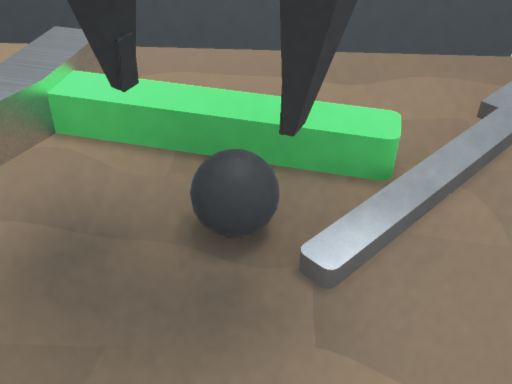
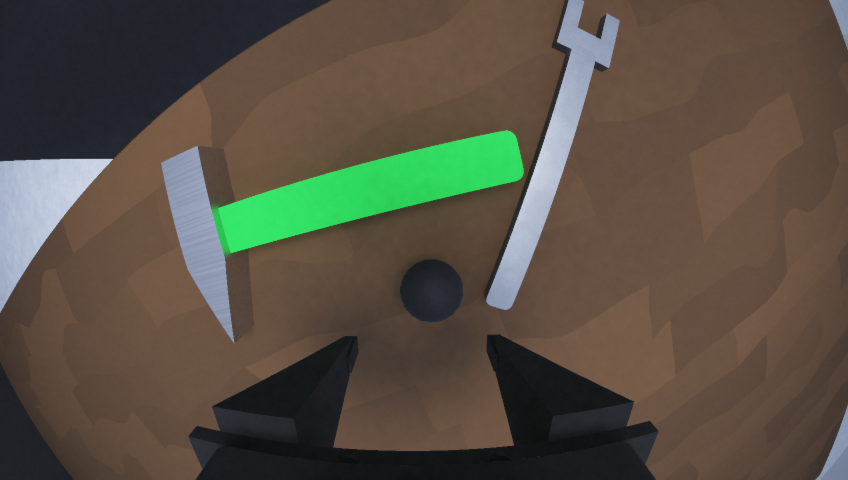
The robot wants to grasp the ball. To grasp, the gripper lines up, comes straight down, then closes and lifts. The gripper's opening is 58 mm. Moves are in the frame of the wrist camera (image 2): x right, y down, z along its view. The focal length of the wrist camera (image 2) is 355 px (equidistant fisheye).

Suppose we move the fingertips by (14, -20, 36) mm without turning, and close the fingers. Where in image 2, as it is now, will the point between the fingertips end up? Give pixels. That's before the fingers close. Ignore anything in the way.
(447, 289)

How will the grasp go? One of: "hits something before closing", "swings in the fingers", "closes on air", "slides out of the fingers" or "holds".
holds

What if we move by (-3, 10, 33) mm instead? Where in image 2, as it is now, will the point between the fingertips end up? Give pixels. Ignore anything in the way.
(417, 345)

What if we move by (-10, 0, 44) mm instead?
(405, 322)
